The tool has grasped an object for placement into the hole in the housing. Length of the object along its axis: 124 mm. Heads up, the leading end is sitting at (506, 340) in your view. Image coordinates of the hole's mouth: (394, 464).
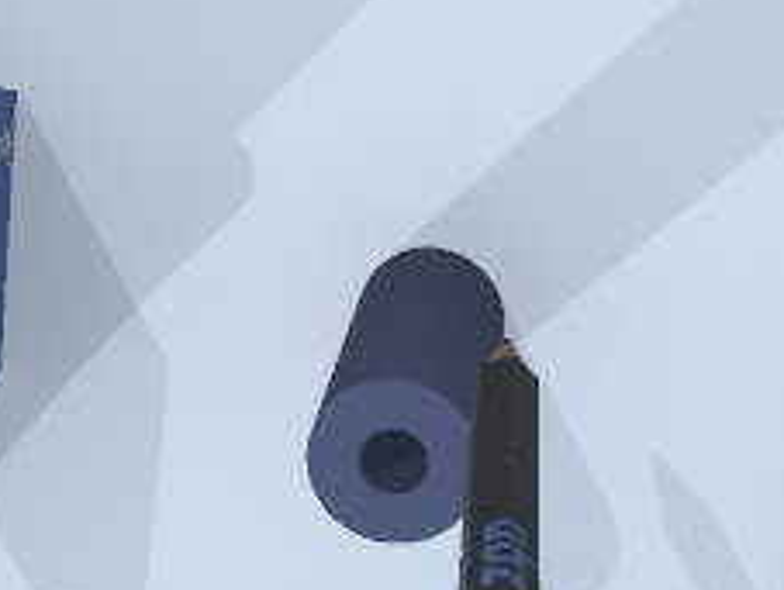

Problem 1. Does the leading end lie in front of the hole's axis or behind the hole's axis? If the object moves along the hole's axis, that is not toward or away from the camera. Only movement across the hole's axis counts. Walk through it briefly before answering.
Leading end at (506, 340), hole at (394, 464)
Gap along the axis ≈ 2.8 mm
Pushed straight in, it lands at (508, 332)
Its miss has a component of 153.4 px toward the viewer
Scale that way ≈ 8.31 px/mm
Offset = 153.4 / 8.31 = 18.5 mm
=> In front
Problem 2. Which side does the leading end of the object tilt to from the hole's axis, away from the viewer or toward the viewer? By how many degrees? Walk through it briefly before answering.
If it were straight, the object would be seen about 19° from end-on
It's seen about 21° from end-on
Its tail end leans 21 - 19 = 2° away from the viewer, so its leading end points toward the viewer
=> 2° toward
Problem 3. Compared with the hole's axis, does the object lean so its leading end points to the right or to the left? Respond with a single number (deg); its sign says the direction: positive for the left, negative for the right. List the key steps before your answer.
Leading end at (506, 340)
50 mm back along its center line: (499, 547)
If it were straight, that would be at (477, 528)
The difference has a component of 25.6 px to the right
At about 11.26 px/mm, that's 25.6 / 11.26 = 2.3 mm
Its tail end leans asin(2.3 / 50) = 3° that way, so its leading end points to the left
=> 3
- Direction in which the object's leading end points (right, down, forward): [-0.02, -0.55, 0.84]
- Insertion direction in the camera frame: [0.02, -0.51, 0.86]
